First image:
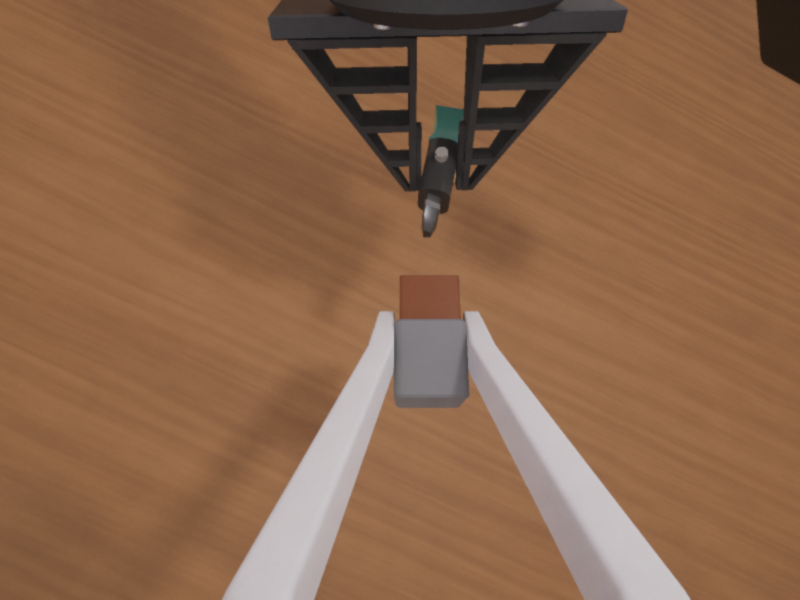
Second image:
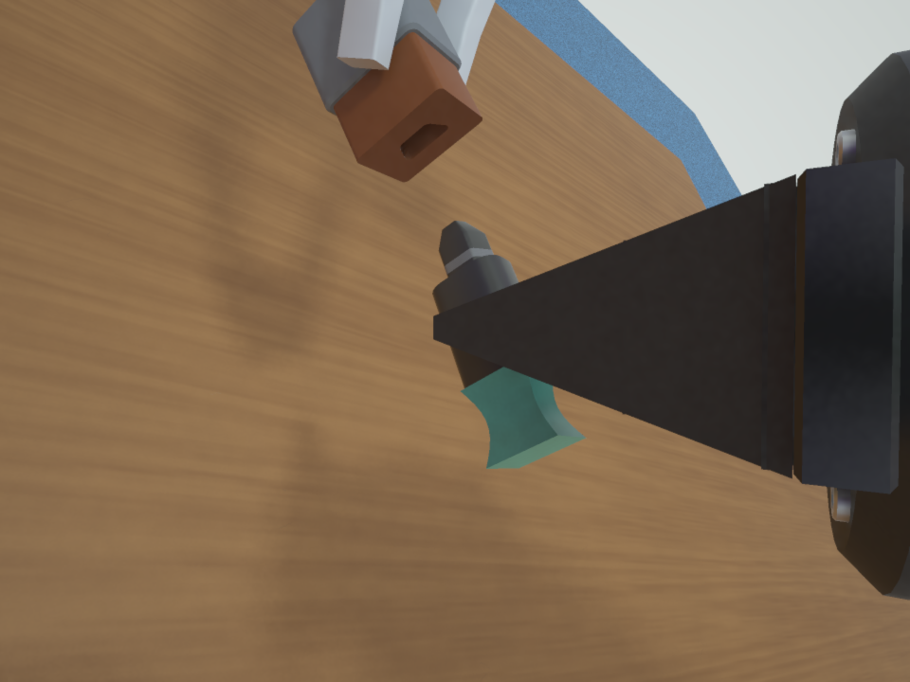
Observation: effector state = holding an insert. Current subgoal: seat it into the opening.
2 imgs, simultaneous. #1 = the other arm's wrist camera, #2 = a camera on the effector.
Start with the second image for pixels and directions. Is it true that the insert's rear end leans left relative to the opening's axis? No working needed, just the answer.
Yes
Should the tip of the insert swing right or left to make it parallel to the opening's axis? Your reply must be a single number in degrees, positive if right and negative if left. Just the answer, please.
-4
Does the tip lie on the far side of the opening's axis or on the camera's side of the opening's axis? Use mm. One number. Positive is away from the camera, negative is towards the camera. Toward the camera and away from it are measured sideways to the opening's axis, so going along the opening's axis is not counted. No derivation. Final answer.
+0.7
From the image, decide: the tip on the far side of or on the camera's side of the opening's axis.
Far side
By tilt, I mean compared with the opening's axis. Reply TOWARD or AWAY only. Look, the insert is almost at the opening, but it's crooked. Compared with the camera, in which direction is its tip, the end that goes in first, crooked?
AWAY
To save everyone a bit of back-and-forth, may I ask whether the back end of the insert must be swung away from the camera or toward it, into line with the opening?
Away
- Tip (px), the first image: [427, 234]
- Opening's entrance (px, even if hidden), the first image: [427, 288]
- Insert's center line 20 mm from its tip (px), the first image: [436, 184]
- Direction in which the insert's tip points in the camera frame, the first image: [-0.19, 0.93, -0.33]
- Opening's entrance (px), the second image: [421, 140]
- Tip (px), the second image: [451, 227]
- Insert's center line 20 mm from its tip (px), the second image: [483, 311]
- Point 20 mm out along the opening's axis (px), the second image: [459, 220]
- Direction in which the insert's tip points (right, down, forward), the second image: [-0.30, -0.87, 0.40]
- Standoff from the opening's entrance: 20.3 mm
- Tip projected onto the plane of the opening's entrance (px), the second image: [413, 146]
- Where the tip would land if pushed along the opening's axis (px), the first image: [427, 290]
